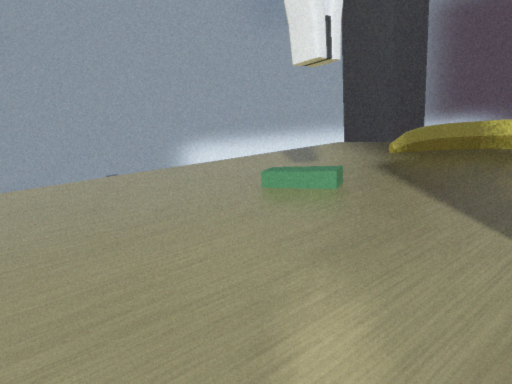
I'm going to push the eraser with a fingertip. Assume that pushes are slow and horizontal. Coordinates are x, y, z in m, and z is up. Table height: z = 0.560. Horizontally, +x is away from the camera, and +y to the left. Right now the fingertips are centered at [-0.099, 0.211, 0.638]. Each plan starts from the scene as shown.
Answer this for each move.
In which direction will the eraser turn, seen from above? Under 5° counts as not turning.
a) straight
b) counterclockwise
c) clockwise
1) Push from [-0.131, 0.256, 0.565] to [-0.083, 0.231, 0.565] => c
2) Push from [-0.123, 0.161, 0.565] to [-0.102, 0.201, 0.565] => a
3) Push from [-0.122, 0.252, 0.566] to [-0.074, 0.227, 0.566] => c
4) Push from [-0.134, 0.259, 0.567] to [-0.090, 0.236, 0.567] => c
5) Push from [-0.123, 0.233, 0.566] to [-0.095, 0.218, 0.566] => b
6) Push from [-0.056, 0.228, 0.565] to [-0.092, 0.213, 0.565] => c
